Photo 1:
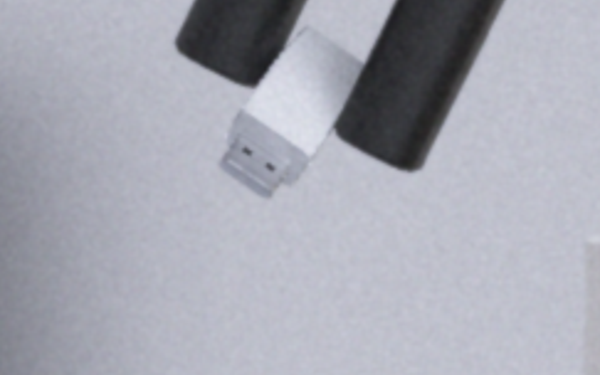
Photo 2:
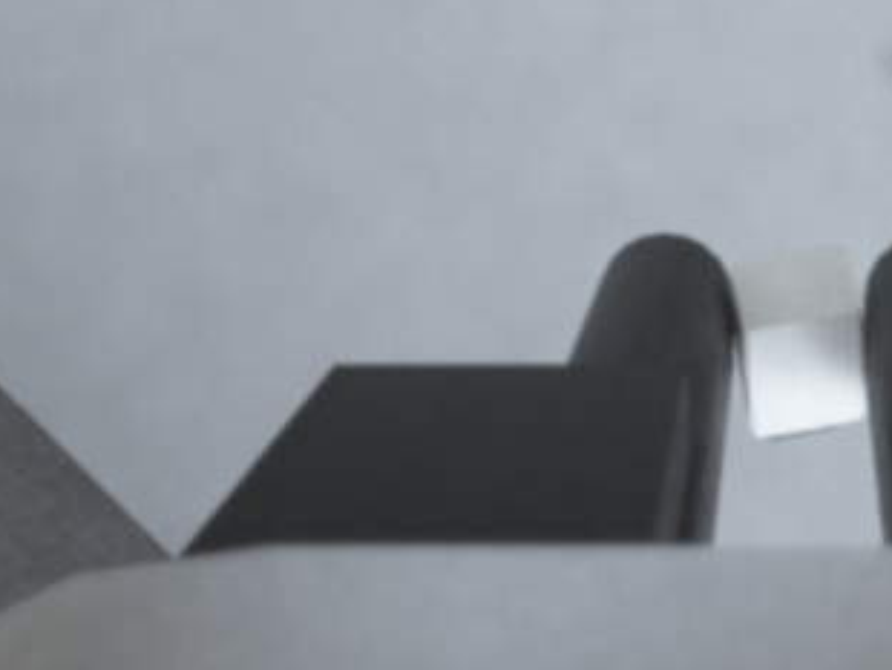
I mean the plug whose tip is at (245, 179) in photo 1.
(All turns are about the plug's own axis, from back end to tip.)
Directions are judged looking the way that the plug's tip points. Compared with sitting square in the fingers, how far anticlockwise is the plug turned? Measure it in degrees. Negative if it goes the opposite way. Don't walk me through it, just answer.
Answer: +11
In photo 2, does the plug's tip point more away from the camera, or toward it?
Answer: Away
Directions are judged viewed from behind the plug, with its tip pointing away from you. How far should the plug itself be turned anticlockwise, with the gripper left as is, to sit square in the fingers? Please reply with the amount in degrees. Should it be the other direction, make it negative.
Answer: -11
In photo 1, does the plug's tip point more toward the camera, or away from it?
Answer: Toward
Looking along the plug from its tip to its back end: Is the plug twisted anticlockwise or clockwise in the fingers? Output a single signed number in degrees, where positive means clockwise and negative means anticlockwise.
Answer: +11
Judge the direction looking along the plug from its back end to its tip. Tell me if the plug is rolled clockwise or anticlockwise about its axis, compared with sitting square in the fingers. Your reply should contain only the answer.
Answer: Anticlockwise
